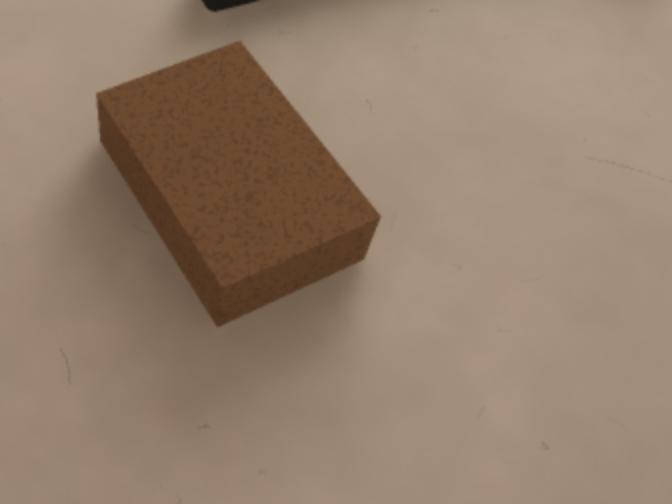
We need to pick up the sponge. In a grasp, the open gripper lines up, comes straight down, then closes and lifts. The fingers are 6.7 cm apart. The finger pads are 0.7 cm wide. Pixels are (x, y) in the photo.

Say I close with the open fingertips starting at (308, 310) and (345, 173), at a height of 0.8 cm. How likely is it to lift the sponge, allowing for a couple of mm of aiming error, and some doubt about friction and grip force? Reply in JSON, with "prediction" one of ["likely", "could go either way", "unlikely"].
{"prediction": "unlikely"}
